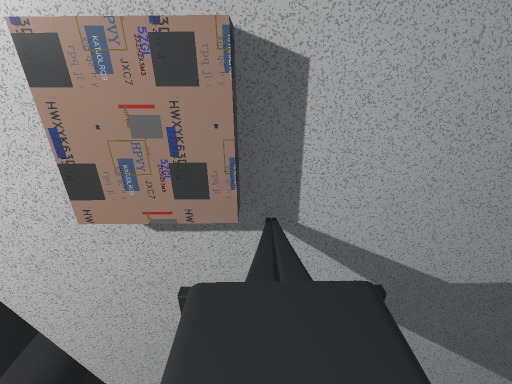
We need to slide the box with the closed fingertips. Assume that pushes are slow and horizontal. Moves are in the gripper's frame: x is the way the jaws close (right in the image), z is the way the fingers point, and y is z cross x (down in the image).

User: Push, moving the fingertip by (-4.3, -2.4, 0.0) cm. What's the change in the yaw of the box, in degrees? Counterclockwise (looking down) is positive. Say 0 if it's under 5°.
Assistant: -16

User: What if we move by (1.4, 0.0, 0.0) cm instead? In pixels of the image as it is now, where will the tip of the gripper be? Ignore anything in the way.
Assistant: (290, 220)

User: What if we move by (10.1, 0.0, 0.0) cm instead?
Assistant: (417, 219)

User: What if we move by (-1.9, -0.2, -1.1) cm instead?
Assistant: (242, 228)
